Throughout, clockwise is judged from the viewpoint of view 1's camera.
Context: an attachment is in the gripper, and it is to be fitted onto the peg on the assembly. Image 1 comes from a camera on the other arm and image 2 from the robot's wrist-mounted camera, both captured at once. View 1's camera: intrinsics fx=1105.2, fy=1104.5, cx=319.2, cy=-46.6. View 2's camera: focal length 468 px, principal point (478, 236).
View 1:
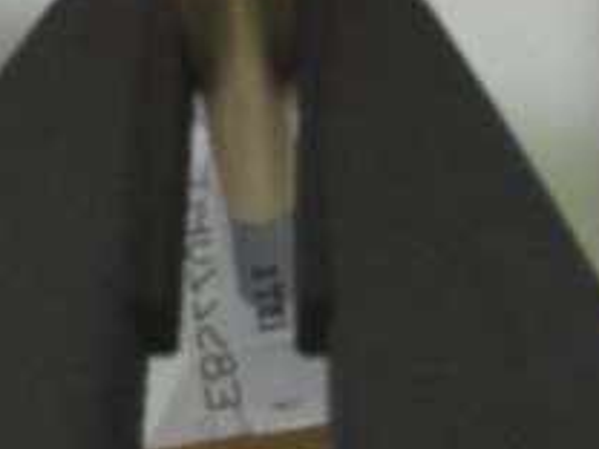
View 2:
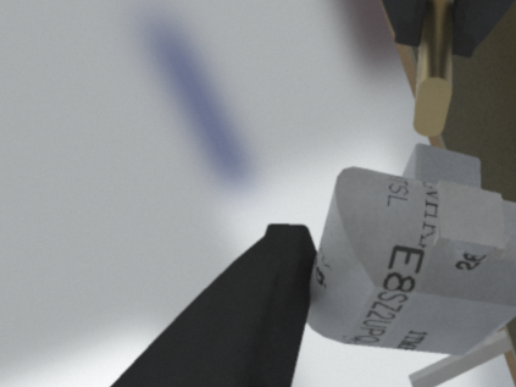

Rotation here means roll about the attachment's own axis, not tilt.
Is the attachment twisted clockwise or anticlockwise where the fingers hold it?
anticlockwise

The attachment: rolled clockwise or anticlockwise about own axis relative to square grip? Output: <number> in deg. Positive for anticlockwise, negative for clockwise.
18.9
